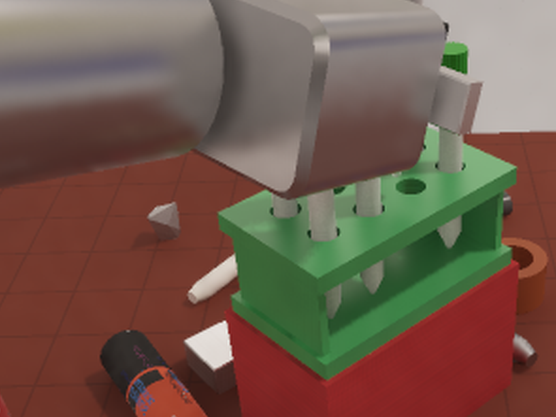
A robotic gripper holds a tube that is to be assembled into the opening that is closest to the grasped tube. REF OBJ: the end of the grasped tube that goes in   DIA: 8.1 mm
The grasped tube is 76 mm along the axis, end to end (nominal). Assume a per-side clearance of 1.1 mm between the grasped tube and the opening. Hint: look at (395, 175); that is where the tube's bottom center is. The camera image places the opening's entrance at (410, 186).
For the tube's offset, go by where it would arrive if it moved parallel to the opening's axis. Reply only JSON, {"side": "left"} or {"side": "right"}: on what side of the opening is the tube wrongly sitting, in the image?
{"side": "left"}
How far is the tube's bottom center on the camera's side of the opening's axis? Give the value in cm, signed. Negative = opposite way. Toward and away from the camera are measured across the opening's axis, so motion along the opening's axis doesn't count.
0.56
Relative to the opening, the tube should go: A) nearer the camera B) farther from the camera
B
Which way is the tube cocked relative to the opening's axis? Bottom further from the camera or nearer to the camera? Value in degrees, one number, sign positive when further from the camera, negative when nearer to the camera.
3
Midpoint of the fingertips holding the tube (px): (417, 34)
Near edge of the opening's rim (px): (411, 194)
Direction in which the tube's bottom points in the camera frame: [-0.05, 0.76, 0.65]
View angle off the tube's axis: 56°
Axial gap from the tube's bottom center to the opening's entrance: 0.76 cm
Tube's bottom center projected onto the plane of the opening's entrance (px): (396, 195)
